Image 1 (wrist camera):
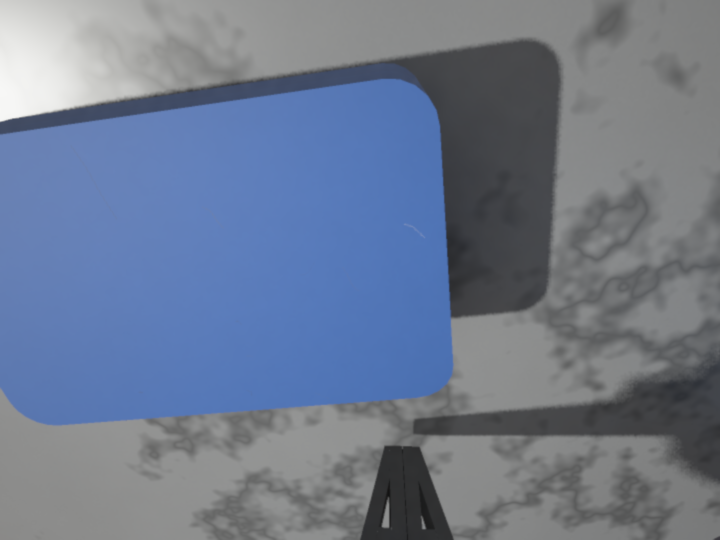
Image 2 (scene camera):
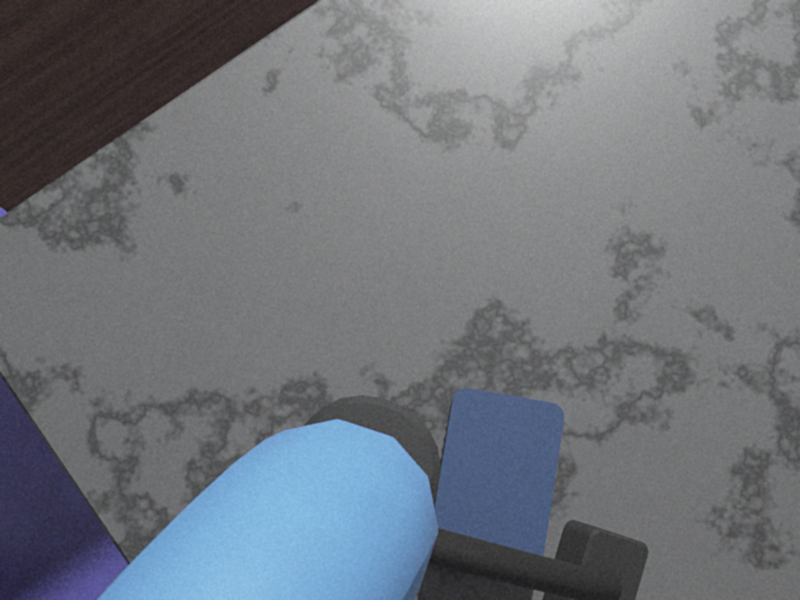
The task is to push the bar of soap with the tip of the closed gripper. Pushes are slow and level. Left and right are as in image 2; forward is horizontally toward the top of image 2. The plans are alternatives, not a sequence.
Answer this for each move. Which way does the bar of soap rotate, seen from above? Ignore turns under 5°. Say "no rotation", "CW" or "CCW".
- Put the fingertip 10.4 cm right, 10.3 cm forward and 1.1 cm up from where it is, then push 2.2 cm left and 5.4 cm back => no rotation
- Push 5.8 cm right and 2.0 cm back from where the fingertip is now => CCW
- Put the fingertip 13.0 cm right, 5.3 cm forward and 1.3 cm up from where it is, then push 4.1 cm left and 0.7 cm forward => CCW
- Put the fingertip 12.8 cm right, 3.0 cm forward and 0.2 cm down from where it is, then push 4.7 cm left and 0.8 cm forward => CCW
